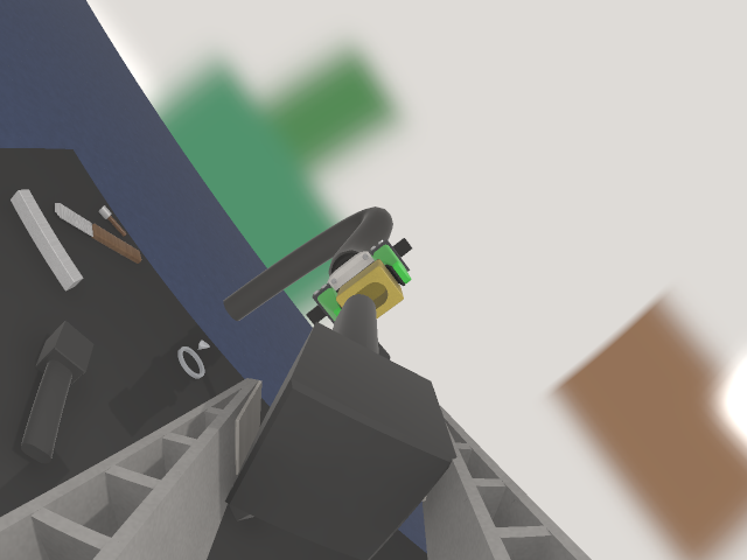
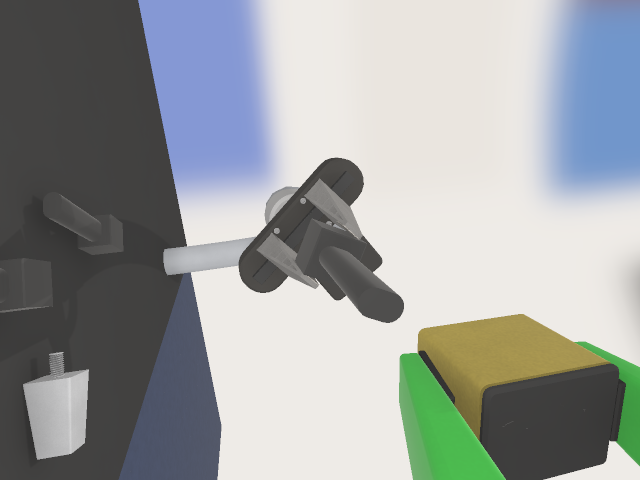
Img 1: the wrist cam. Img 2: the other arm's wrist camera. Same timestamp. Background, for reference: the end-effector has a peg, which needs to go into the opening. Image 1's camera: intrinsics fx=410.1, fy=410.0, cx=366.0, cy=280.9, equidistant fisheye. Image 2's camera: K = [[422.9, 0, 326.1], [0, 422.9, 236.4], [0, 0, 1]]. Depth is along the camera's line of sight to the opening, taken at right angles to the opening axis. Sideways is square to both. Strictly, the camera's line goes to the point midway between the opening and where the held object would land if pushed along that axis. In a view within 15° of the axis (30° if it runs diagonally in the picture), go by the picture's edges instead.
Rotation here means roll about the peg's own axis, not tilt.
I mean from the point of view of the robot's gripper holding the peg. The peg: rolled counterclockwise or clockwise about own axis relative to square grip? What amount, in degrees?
21° clockwise
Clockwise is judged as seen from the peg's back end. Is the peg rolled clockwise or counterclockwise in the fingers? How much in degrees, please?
21° clockwise
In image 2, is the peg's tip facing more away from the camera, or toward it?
toward
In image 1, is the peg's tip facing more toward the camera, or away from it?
away
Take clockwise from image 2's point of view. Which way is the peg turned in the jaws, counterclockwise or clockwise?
counterclockwise
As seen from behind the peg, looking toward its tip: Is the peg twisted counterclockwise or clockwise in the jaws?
clockwise
